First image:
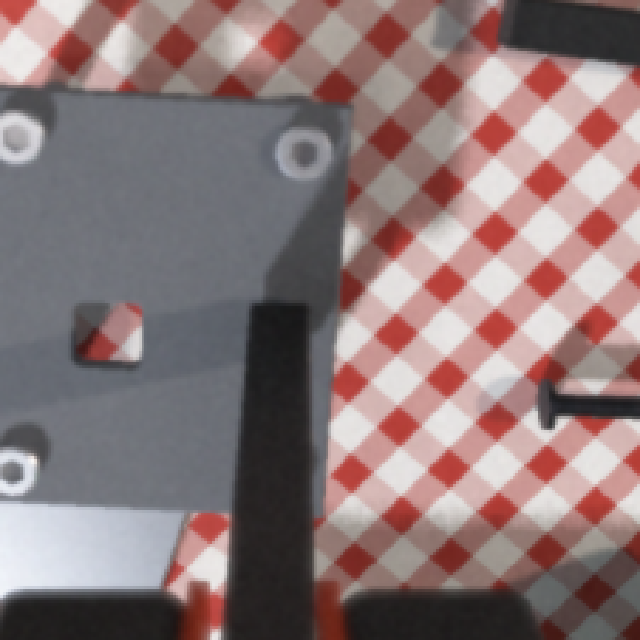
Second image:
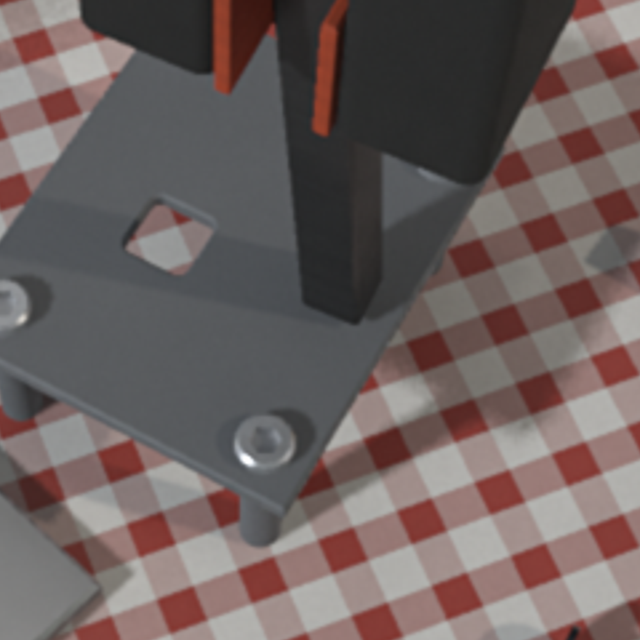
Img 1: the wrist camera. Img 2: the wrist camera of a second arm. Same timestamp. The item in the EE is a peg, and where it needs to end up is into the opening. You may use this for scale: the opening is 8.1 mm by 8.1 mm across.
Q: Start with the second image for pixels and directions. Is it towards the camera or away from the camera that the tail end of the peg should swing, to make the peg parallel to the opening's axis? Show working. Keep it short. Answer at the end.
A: If it were straight, the peg would be seen about 29° from end-on
It's seen about 24° from end-on
Its tail end leans 29 - 24 = 5° towards the camera, so its tip points away from the camera
Final answer: Away

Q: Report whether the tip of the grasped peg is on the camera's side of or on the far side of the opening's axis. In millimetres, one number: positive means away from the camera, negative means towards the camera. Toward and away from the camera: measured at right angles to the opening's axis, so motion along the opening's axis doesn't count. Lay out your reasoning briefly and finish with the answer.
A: The second image: tip at (342, 288), opening at (169, 234)
The first image: tip at (279, 329), opening at (107, 335)
Let g be the gap along the axis, d the offset away from the second image's camera, and s the offset to the right in the second image
s ≈ 19.6 mm
In the second image it looks -6.7 mm out along the axis: 0.51 g + 0.86 d - 0.07 s = -6.7
In the first image it looks -7.0 mm out along the axis: 0.4 g - 0.65 d - 0.64 s = -7.0
Solving: g = 1.9 mm, d = -7.3 mm
Final answer: -7.3

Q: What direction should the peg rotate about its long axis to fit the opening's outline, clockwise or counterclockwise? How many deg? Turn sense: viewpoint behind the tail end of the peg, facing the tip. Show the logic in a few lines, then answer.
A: Across its tip, its midline runs from (313, 276) to (371, 300)
Matched to the opening, that would run from (314, 274) to (370, 302)
So it's rolled about 3° counterclockwise
Final answer: 3° clockwise

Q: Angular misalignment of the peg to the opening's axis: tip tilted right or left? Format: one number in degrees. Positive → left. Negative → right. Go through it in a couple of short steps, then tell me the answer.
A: Tip at (342, 288)
30 mm back along its center line: (336, 162)
If it were straight, that would be at (360, 137)
The difference has a component of 24.1 px left
At about 10.39 px/mm, that's 24.1 / 10.39 = 2.3 mm
Its tail end leans asin(2.3 / 30) = 4° that way, so its tip points right
Final answer: -4
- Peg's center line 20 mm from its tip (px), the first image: (276, 426)
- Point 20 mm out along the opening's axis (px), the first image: (80, 410)
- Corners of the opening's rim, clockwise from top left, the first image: (74, 301), (142, 305), (139, 368), (73, 364)
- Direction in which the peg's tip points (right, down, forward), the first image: [0.03, -0.31, 0.95]
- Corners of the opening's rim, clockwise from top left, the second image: (156, 192), (218, 222), (182, 277), (120, 245)
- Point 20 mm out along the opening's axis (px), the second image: (165, 135)
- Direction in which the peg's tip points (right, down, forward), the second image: [0.08, 0.33, 0.94]
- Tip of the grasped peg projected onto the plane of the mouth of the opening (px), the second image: (341, 296)
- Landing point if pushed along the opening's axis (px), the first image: (279, 323)
